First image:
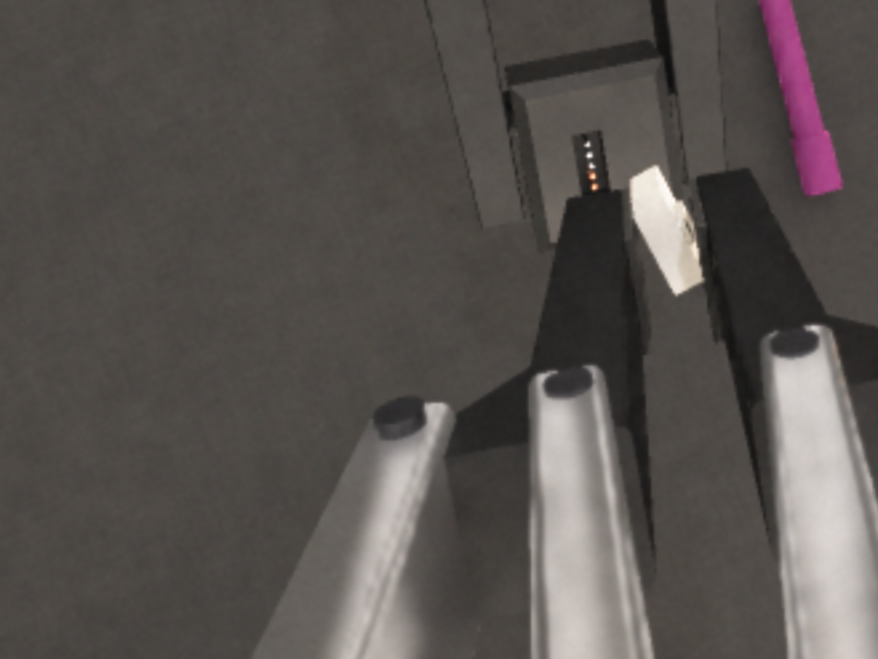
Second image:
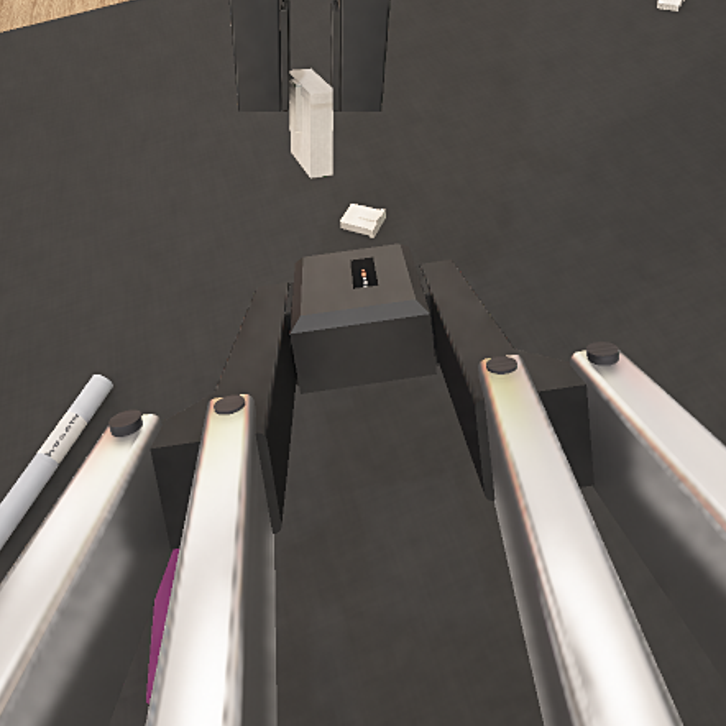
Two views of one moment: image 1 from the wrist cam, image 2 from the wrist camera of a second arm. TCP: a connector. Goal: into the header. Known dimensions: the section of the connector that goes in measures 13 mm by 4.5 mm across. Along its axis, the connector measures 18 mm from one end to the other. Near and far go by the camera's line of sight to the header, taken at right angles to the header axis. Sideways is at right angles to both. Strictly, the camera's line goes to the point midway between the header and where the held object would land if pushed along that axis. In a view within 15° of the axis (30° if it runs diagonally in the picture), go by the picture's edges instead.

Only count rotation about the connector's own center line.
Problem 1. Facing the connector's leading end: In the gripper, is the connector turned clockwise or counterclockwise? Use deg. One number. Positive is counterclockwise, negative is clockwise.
-18.4

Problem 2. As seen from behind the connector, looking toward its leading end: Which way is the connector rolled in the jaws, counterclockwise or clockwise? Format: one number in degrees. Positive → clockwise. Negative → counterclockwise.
-18.4

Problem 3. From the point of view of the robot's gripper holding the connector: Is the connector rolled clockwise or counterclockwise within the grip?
Counterclockwise

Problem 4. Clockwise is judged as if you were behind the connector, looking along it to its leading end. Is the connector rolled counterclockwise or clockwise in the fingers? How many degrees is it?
18.4 degrees counterclockwise
